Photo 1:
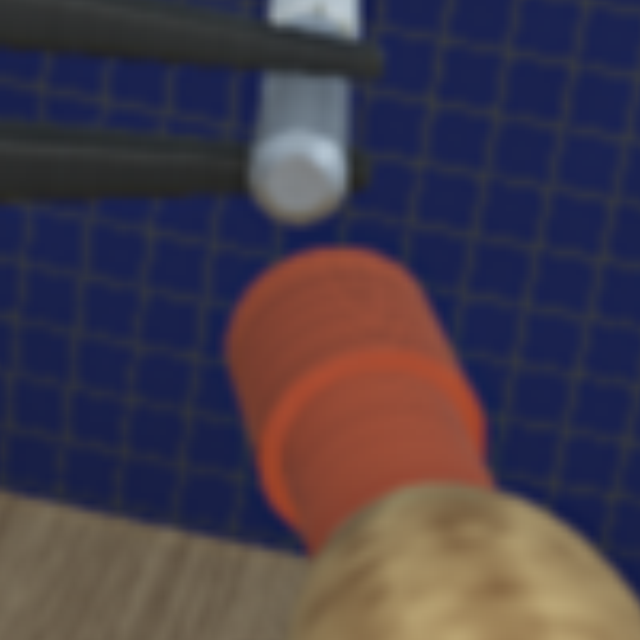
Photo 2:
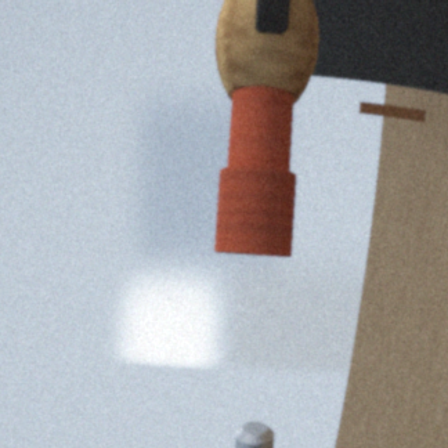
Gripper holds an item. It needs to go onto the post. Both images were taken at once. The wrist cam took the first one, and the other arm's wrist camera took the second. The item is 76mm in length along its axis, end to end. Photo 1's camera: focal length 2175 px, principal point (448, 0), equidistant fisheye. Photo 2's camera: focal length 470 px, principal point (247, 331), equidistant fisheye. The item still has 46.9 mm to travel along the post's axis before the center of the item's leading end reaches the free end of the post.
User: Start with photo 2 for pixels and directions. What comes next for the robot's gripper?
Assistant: Swing the item's tail end 2.9° left and 11.5° to the near side, pivoting on its leading end. Shift the item 1.2 mm right and 4.2 mm to the near side. Then slide it straight on.
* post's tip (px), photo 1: (297, 183)
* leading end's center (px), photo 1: (330, 341)
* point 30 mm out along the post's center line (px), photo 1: (288, 280)
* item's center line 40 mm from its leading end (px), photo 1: (423, 576)
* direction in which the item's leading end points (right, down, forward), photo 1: [-0.23, -0.31, 0.92]
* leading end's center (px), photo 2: (252, 254)
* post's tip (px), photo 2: (254, 427)
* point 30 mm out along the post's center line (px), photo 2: (256, 324)
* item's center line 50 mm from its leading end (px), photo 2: (265, 66)
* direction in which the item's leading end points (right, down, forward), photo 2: [-0.06, 0.99, 0.15]
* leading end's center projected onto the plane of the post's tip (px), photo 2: (250, 419)
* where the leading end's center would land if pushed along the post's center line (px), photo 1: (336, 178)

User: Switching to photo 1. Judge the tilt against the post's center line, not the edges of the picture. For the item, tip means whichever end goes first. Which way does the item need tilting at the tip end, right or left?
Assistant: Right

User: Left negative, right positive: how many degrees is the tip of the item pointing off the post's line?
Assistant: -11.3°

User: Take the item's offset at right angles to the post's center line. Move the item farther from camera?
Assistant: Yes
